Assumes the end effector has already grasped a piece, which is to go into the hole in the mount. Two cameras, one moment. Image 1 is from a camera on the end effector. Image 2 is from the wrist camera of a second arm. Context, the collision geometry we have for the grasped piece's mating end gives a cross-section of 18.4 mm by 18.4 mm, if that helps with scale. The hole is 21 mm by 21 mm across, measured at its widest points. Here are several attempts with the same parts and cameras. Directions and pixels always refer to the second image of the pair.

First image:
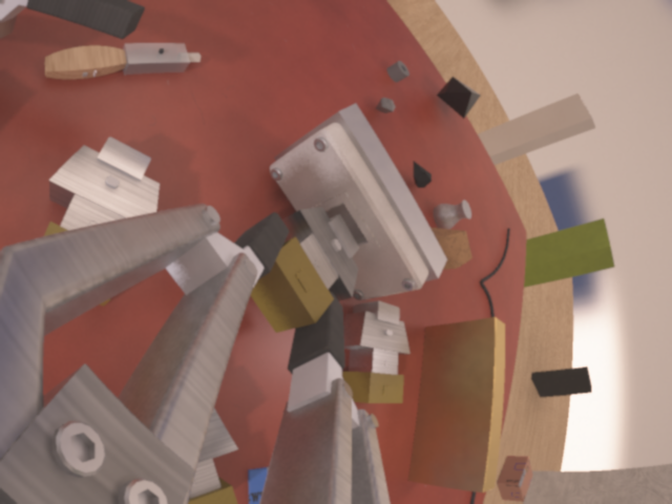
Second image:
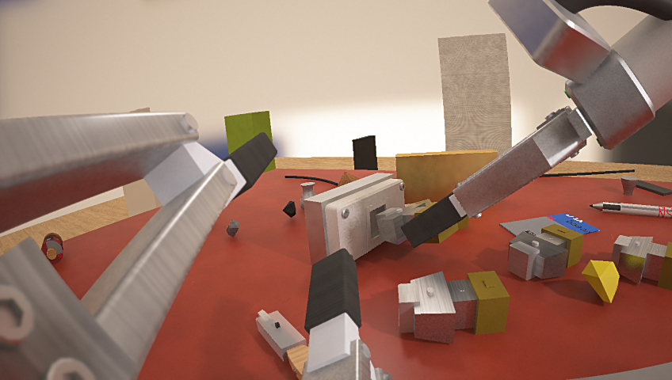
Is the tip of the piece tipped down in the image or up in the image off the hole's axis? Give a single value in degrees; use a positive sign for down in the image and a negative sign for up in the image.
8
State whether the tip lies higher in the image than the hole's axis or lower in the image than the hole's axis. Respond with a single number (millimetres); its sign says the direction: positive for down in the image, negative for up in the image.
0.3
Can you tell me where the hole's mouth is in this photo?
[378, 221]

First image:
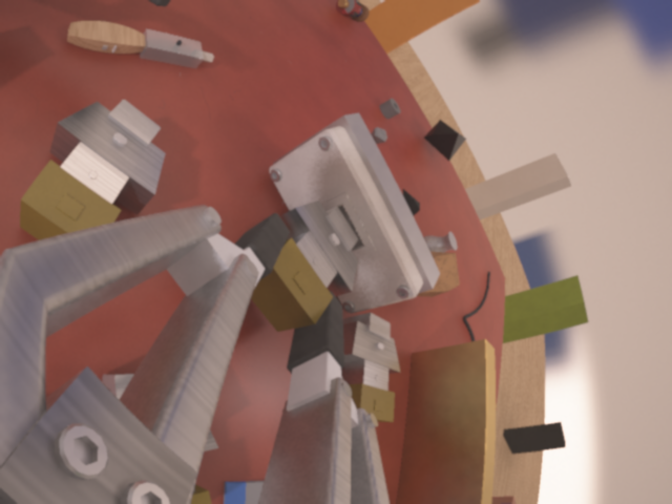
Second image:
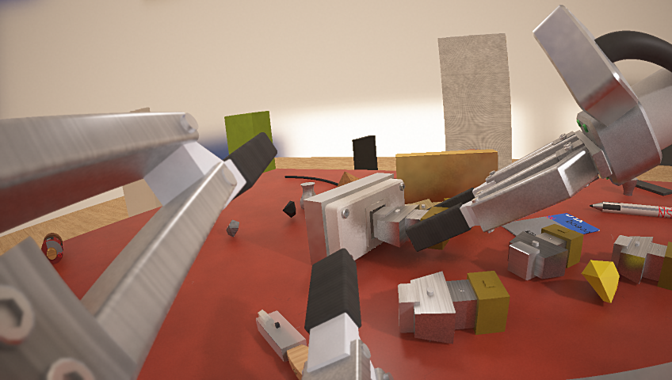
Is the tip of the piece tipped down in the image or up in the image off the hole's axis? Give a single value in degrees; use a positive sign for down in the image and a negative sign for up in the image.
3
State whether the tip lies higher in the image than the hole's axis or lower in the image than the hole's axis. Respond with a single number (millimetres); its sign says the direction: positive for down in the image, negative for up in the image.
-0.1
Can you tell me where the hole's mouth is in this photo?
[378, 221]

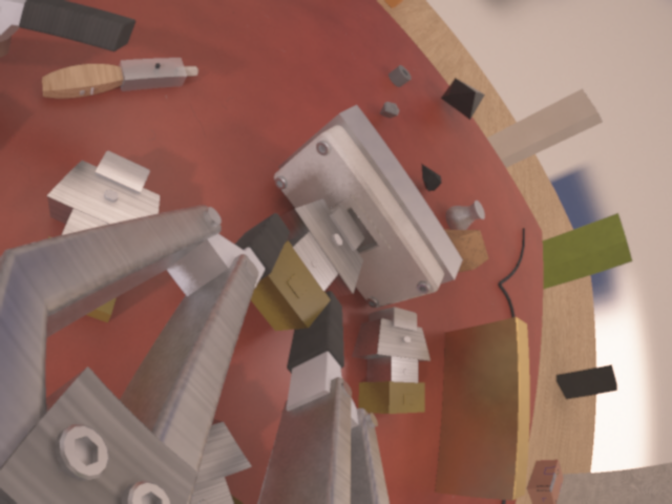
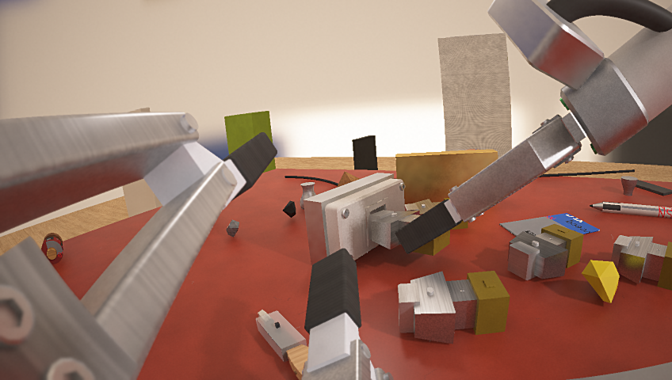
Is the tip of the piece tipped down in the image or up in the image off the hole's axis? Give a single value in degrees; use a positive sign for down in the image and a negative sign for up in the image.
0
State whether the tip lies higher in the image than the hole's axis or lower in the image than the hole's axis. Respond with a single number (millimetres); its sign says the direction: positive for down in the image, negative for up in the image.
2.2
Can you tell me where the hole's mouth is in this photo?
[378, 221]
